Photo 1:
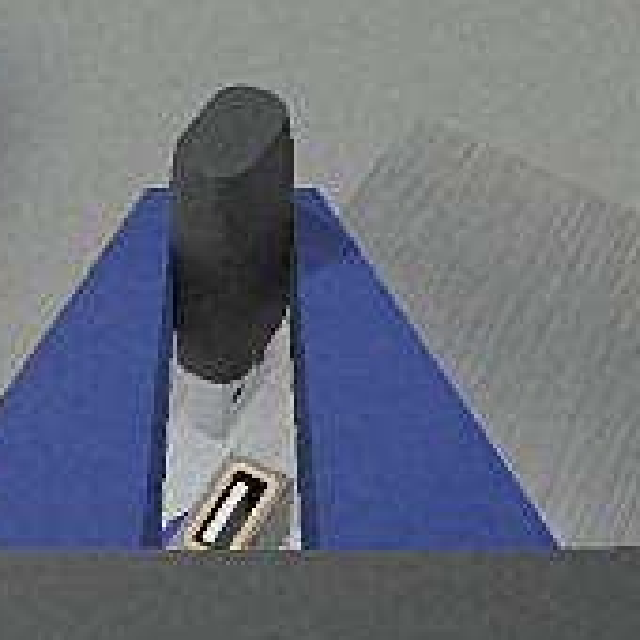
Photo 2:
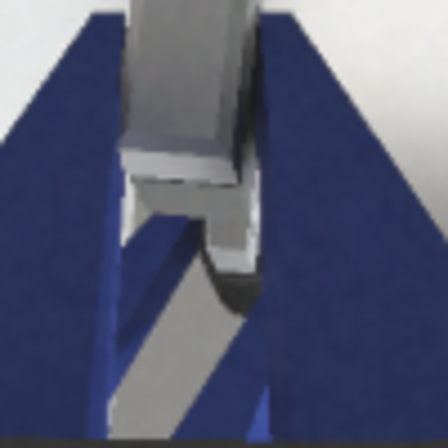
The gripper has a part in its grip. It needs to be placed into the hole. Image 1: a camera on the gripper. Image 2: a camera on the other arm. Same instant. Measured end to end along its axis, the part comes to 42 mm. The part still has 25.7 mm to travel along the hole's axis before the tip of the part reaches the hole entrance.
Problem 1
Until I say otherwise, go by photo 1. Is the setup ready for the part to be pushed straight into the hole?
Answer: Yes. It's lined up and straight, so slide it straight in.
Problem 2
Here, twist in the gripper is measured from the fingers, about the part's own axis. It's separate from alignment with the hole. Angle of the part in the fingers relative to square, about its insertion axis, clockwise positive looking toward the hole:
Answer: +29°
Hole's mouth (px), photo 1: (231, 511)
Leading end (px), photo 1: (231, 398)
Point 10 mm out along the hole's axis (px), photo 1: (231, 470)
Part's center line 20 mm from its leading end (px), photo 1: (231, 286)
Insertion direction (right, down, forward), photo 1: [0.01, 0.58, 0.82]
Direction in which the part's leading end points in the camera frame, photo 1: [0.01, 0.58, 0.82]
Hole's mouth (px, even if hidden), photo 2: (209, 129)
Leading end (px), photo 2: (231, 195)
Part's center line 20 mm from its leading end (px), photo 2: (245, 235)
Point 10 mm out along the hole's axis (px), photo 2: (219, 156)
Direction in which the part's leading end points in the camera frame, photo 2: [-0.12, -0.24, -0.96]
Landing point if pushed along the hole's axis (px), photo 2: (209, 130)
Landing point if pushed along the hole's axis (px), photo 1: (230, 512)
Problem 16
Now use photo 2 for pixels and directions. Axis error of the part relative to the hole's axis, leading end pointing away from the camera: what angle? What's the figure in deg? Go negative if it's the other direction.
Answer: 0
